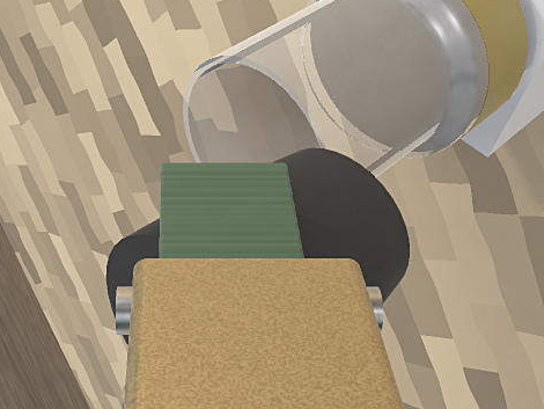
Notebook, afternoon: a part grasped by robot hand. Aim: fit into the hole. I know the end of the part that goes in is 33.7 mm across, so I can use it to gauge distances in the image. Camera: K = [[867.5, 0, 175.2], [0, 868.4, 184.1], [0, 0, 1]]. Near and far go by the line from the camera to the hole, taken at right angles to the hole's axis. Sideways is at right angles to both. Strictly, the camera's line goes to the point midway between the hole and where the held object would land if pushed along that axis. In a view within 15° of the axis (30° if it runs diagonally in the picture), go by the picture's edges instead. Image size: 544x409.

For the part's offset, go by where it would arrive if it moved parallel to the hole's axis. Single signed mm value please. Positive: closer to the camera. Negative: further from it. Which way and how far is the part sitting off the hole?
14.5
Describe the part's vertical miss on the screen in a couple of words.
Too far down
